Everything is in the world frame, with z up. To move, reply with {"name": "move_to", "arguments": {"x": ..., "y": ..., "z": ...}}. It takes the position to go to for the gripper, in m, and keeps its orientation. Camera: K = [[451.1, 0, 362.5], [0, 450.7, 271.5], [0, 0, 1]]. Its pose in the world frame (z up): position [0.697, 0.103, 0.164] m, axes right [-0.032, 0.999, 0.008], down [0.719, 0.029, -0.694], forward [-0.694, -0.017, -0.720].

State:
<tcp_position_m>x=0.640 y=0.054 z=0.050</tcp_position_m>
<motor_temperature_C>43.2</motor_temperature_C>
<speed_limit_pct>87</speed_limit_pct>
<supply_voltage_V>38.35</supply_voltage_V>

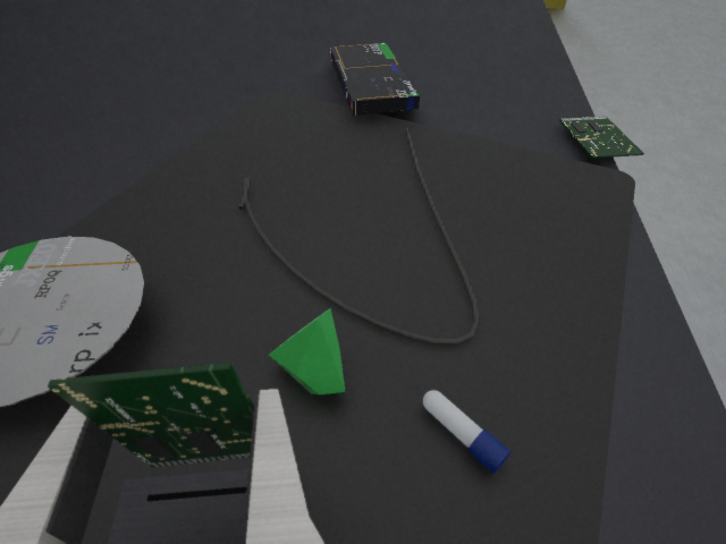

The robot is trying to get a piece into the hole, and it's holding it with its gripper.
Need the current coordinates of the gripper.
x=0.640 y=0.054 z=0.050
